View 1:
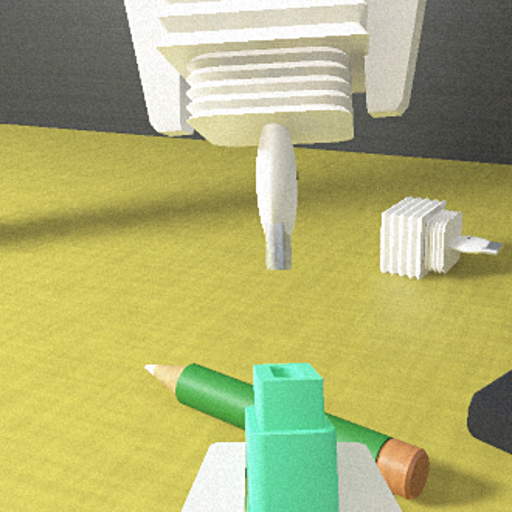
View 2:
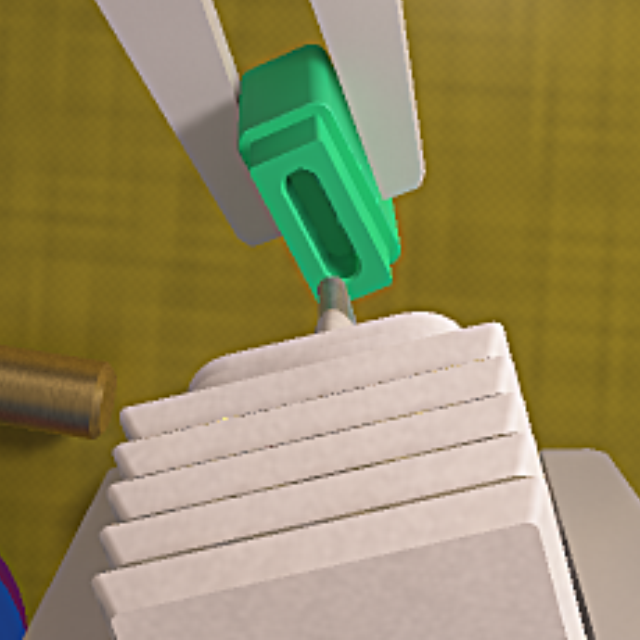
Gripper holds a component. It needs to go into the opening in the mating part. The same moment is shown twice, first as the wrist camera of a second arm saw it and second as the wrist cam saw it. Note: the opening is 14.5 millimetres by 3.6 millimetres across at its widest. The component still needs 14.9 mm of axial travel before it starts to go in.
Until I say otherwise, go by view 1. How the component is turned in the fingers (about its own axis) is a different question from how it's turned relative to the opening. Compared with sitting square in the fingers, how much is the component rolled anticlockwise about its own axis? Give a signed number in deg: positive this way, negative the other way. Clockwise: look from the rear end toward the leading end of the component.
+13
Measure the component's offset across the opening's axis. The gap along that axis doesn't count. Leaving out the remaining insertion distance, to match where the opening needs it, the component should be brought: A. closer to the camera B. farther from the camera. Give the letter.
A
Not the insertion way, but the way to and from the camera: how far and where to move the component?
4.1 mm closer to the camera
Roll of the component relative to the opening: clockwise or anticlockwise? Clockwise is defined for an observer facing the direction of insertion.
clockwise
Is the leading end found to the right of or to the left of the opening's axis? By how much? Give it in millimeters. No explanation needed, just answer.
0.5 mm left
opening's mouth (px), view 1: (285,371)
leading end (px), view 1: (279,269)
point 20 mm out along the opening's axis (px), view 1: (281,235)
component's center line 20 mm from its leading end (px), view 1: (276,143)
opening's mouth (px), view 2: (321,227)
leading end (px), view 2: (345,331)
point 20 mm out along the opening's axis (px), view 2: (328,328)
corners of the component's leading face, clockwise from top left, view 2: (316,280), (342,274), (373,381), (347,387)
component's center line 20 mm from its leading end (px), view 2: (356,459)
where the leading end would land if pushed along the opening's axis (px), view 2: (338,256)
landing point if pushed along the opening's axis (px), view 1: (282,367)
